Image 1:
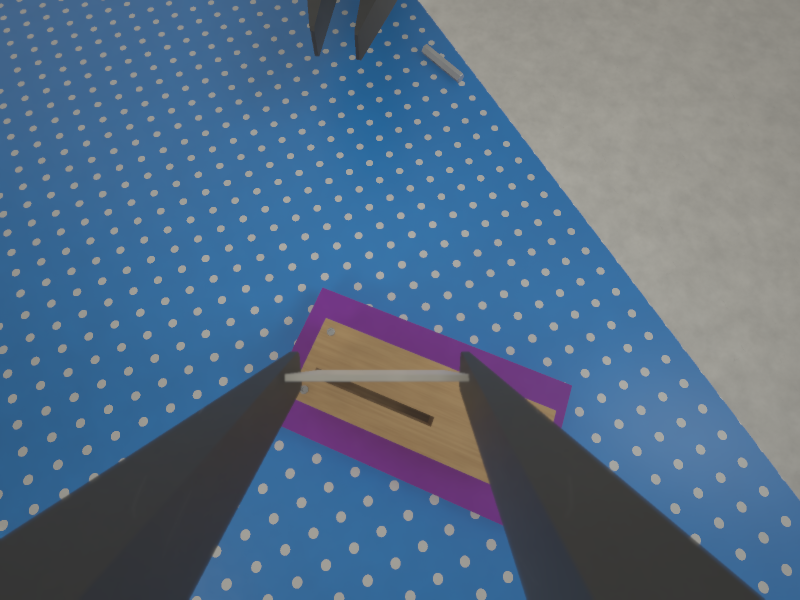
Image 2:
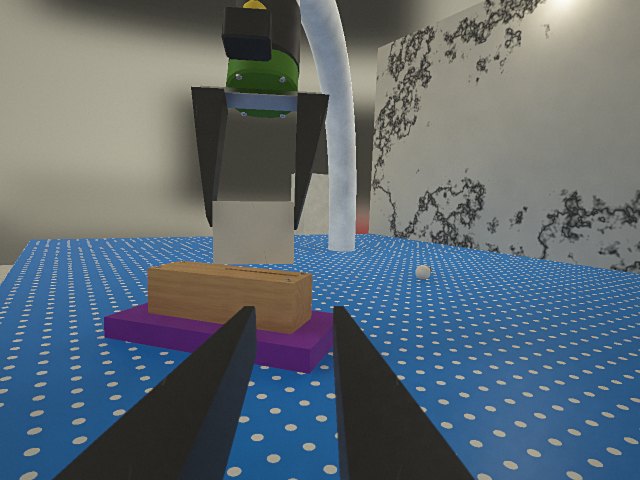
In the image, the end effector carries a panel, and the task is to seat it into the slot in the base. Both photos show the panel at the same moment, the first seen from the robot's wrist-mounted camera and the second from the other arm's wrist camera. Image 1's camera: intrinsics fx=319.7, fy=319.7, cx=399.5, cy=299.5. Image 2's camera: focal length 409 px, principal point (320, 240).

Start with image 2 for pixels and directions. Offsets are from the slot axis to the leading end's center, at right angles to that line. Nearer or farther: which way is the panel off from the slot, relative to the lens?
Nearer

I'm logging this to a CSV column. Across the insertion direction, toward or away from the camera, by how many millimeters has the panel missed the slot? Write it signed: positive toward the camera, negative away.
10

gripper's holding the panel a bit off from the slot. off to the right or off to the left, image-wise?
to the left

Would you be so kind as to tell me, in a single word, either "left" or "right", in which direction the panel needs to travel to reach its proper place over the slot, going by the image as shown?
right

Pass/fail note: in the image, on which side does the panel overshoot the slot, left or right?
Left

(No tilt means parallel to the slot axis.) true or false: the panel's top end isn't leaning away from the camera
false

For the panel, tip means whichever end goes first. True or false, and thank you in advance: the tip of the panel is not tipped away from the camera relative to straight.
True
